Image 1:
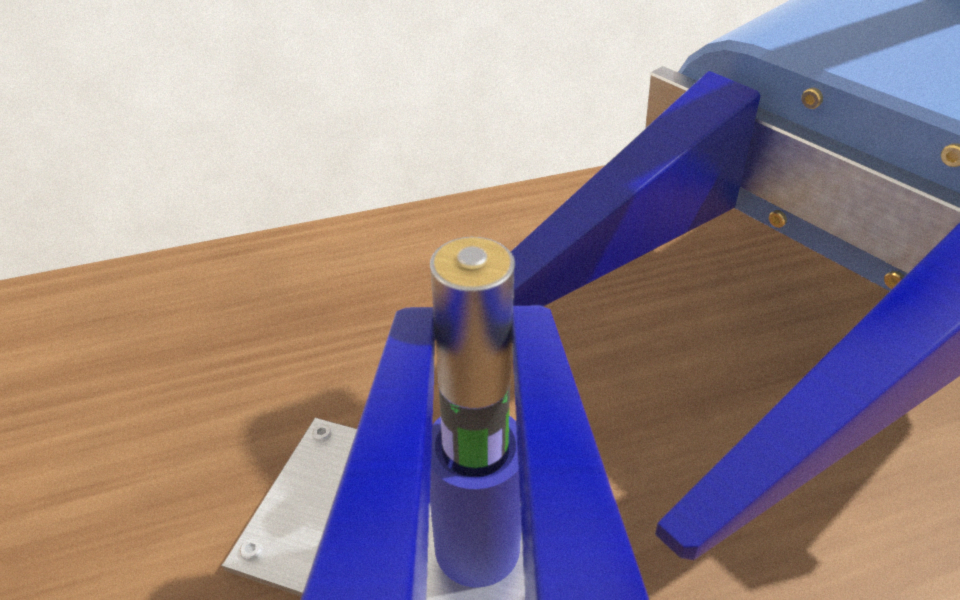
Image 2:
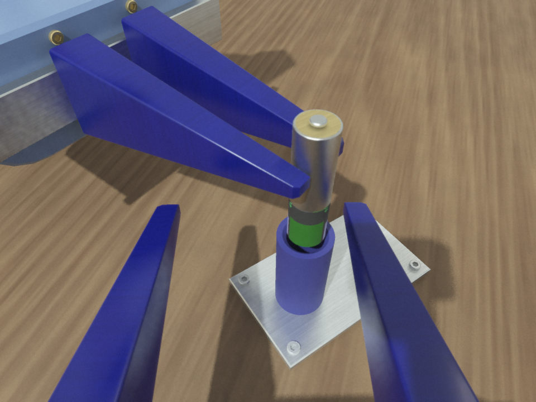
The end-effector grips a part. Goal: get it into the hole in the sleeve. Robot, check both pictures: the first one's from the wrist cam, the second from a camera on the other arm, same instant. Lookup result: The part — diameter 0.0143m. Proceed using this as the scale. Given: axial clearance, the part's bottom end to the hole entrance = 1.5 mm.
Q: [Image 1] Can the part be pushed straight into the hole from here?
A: Yes. It's lined up and straight, so slide it straight in.
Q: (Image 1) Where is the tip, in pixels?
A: [475, 440]
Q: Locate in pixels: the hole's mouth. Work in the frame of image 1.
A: [475, 444]
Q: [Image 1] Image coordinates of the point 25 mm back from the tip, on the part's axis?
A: [474, 361]
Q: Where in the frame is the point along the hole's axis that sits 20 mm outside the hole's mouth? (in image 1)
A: [474, 384]
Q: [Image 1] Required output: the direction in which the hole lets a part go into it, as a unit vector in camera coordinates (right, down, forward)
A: [0.00, 0.74, 0.67]
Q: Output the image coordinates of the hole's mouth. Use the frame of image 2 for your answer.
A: [305, 234]
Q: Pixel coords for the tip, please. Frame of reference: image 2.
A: [306, 232]
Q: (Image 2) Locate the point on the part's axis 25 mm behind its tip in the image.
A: [311, 185]
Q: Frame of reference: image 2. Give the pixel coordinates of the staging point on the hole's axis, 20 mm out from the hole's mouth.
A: [309, 198]
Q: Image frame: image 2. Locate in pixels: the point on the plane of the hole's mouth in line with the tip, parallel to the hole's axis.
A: [305, 234]
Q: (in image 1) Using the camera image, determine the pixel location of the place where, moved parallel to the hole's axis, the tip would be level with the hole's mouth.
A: [475, 444]
